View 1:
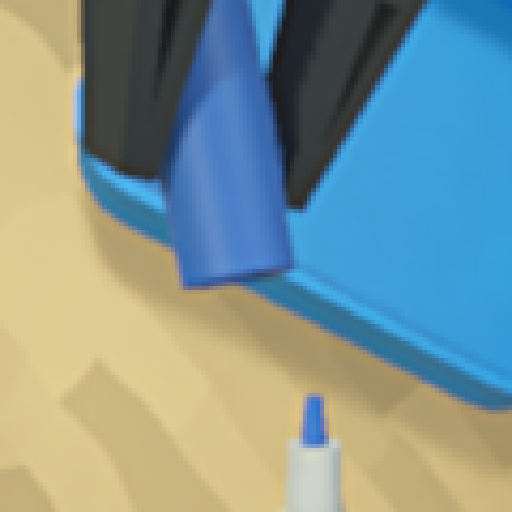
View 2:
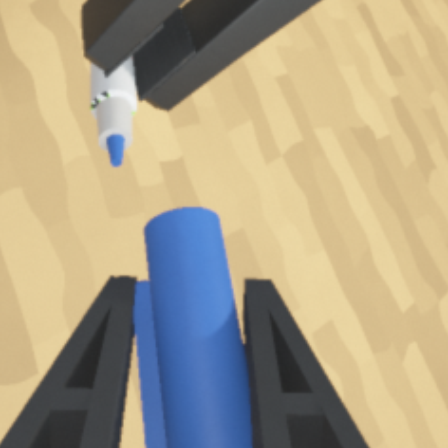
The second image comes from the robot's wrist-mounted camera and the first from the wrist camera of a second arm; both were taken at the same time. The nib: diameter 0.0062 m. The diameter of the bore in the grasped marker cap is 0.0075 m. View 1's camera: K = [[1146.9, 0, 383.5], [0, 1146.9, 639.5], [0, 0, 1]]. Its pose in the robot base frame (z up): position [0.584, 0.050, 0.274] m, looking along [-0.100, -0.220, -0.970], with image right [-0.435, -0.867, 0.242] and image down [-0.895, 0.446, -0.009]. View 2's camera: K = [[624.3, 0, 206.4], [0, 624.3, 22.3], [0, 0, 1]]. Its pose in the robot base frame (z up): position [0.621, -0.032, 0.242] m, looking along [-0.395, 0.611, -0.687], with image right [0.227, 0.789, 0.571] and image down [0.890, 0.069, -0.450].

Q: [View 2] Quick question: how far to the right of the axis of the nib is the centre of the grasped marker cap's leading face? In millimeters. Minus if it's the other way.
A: 8.9

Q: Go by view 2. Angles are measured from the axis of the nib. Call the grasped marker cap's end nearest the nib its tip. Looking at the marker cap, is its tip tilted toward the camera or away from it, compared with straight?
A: toward

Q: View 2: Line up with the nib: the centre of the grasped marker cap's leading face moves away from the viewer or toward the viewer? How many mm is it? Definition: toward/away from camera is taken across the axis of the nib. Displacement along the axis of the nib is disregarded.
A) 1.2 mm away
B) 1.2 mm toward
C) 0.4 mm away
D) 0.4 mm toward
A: B

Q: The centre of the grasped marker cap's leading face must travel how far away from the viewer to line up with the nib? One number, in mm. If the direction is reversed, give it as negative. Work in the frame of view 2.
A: -1.2

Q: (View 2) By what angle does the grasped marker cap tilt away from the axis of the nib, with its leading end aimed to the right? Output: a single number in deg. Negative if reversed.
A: -0.8
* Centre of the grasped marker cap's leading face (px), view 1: [240, 280]
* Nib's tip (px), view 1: [314, 396]
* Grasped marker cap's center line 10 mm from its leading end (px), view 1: [217, 170]
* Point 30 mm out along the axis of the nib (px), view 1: [312, 78]
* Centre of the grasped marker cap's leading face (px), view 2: [181, 223]
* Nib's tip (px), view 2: [116, 162]
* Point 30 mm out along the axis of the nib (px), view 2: [125, 348]
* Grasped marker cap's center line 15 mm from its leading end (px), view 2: [197, 333]
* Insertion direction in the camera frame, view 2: [-0.15, -0.56, 0.82]
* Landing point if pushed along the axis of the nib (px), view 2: [172, 161]
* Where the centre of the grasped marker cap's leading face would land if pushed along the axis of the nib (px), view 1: [244, 407]
